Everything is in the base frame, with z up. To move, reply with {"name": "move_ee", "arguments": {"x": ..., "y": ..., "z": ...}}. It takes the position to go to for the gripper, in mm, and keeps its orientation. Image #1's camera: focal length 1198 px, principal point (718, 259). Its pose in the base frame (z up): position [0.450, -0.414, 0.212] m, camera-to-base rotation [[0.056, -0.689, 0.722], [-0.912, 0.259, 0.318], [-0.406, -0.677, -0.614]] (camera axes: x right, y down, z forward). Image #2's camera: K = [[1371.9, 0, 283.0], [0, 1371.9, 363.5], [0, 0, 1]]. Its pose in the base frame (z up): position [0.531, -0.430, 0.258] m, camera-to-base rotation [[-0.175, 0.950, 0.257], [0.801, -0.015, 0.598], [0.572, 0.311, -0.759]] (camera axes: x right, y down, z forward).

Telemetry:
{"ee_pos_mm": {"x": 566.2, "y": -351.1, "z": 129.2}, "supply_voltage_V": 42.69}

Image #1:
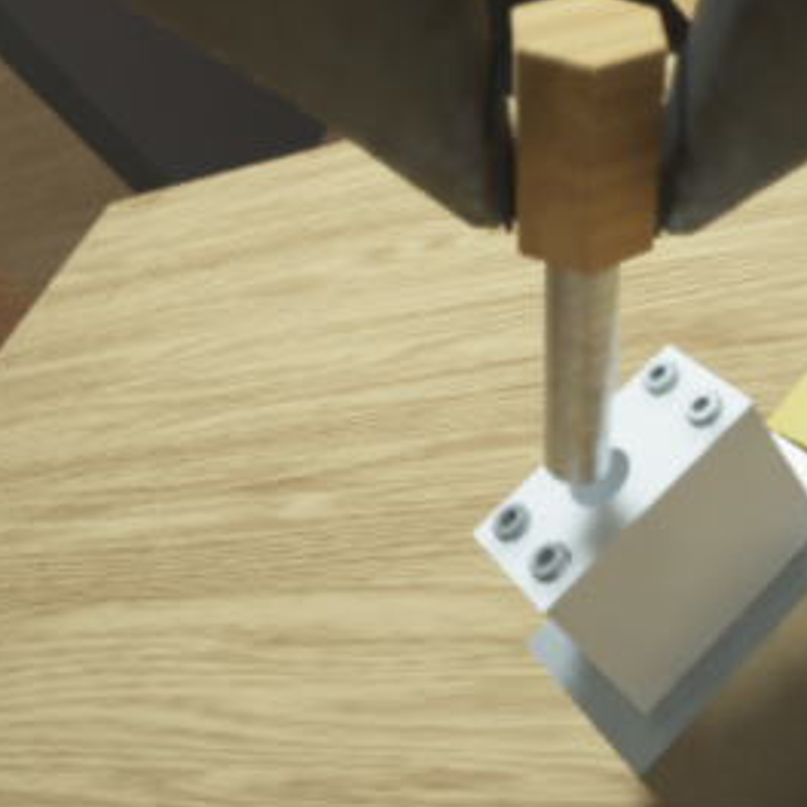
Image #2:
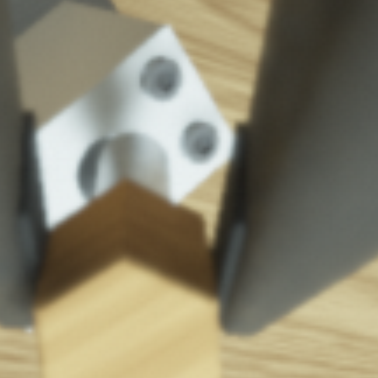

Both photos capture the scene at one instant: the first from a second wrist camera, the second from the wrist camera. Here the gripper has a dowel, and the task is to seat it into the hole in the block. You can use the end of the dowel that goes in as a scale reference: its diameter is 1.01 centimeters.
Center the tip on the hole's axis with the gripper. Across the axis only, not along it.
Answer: {"name": "move_ee", "arguments": {"x": 568.8, "y": -350.8, "z": 129.2}}

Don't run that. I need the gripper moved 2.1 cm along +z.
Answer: {"name": "move_ee", "arguments": {"x": 566.2, "y": -351.1, "z": 150.2}}
